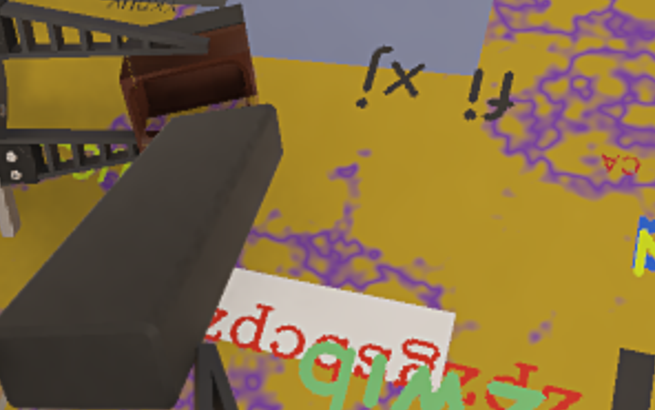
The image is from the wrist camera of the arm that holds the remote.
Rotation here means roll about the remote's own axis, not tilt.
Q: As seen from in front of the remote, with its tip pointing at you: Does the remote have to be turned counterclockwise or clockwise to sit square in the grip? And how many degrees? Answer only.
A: 20 deg counterclockwise
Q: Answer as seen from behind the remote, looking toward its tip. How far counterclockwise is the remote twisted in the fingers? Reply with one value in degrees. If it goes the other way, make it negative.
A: +20
